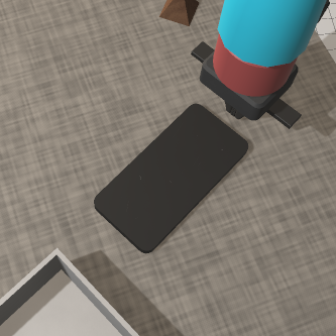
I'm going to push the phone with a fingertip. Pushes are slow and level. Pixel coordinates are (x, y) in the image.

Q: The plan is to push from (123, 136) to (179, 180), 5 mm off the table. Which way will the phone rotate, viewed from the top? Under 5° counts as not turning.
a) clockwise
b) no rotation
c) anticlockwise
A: b
